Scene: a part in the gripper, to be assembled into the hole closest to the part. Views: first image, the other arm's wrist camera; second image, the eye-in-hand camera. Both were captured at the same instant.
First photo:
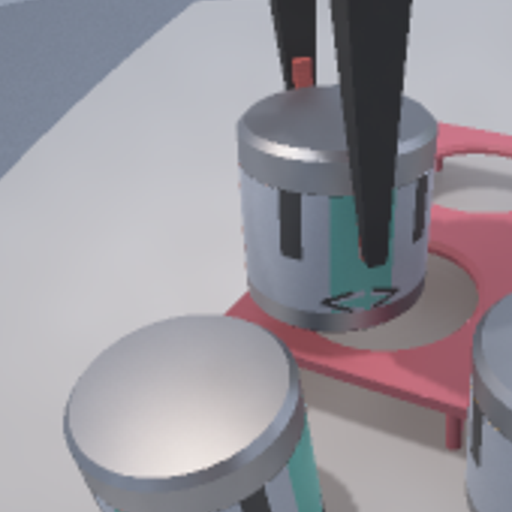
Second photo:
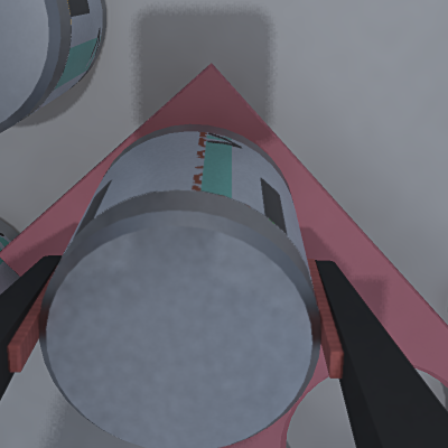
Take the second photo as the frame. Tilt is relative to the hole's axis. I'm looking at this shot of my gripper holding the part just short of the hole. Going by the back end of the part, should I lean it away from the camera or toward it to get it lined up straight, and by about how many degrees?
Toward the camera, 4.7°
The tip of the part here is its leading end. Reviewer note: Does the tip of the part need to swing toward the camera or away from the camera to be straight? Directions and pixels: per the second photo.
The tip needs to swing 4.7° away from the camera.
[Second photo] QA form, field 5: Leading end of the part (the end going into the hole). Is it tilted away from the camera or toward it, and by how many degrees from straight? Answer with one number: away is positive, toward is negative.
-4.7°
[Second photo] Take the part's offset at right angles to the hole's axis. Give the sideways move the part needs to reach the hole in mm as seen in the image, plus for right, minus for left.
+2 mm
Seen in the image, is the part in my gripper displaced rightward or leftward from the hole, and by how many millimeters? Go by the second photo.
Leftward, 2 mm
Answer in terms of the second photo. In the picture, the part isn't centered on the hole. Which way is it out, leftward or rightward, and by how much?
Leftward, 2 mm
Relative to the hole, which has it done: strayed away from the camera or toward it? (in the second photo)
toward
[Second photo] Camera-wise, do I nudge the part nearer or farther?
farther
